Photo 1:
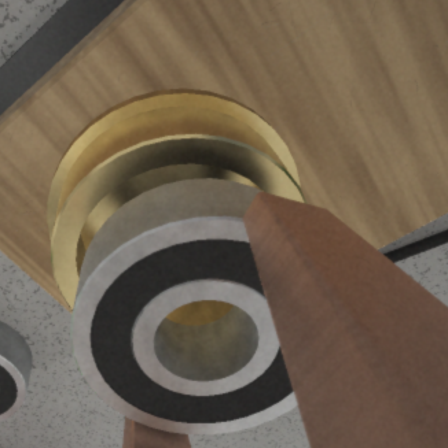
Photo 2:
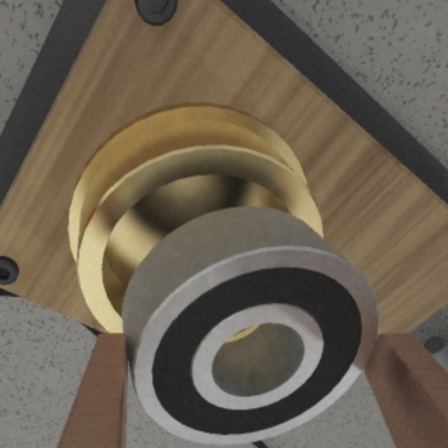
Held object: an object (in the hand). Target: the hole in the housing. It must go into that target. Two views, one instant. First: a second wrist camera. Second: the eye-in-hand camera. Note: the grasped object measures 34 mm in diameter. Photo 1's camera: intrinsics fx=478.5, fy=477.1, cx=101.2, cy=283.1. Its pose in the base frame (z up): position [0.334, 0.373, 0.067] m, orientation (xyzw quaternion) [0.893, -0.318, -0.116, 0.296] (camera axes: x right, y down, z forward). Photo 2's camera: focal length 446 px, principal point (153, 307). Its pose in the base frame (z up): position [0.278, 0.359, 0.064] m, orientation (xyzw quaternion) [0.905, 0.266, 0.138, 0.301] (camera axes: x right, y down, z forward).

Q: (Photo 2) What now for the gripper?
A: Swing the object's rear end 6 deg left and 2 deg farther from the camera, pivoting on its leading end. Shift the object 2.3 mm left and 1.1 mm closer to the camera. Then guide it straight in.
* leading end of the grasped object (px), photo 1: (195, 290)
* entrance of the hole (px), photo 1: (179, 262)
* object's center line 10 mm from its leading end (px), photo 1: (203, 331)
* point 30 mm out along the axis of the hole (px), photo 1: (207, 405)
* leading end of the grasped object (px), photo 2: (230, 310)
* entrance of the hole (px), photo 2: (201, 271)
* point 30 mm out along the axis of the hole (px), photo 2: (244, 407)
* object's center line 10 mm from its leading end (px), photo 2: (252, 350)
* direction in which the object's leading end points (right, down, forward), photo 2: [-0.17, -0.56, 0.81]
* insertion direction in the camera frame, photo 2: [-0.09, -0.62, 0.78]
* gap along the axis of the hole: 10.8 mm
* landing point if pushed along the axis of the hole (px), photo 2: (216, 271)
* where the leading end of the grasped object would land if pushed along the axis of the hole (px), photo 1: (186, 250)
